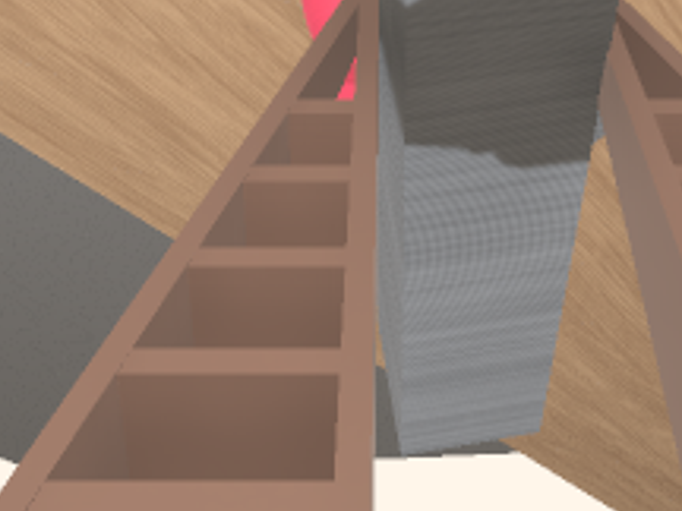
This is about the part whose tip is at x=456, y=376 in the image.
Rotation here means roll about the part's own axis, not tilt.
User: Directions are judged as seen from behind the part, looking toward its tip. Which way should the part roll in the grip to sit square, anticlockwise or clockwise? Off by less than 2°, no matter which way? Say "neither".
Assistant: clockwise
